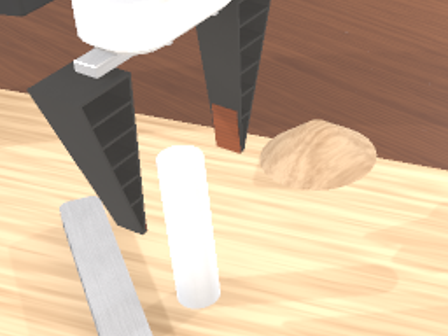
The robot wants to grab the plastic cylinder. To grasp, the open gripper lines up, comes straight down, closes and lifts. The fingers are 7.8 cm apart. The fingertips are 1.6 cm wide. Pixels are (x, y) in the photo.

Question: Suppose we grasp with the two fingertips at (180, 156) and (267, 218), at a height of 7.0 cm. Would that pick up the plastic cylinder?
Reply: No.
